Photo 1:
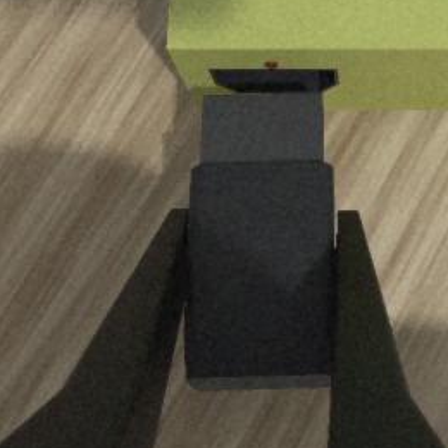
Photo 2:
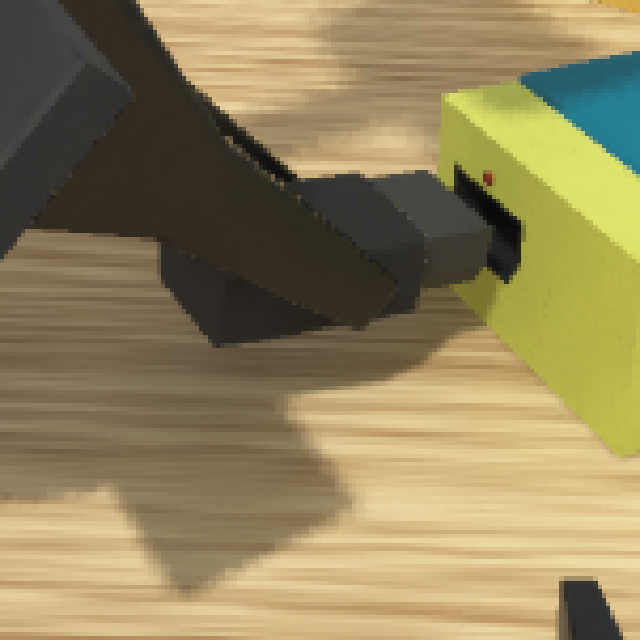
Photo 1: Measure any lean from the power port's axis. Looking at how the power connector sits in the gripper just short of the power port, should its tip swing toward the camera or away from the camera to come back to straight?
Its tip should swing 5° toward the camera.
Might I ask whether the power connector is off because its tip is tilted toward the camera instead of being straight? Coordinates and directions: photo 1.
No
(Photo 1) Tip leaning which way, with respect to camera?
Away from the camera.
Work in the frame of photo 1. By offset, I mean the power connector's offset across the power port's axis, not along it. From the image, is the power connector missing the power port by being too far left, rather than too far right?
Yes
